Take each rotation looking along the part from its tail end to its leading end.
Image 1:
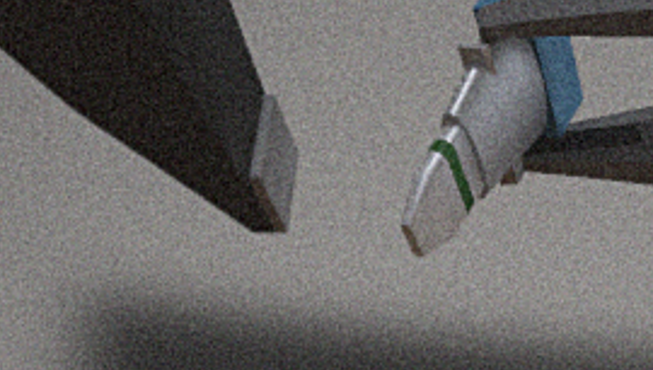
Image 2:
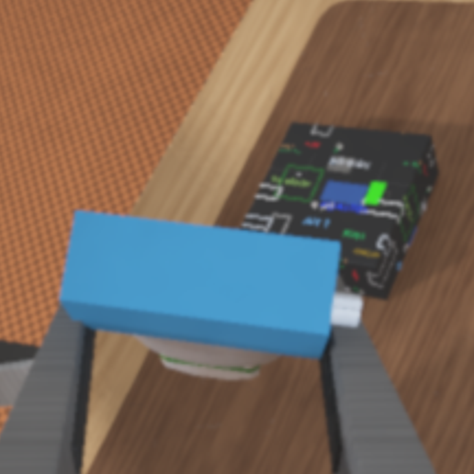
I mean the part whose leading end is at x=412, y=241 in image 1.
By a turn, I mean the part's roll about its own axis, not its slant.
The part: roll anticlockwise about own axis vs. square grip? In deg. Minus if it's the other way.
-9
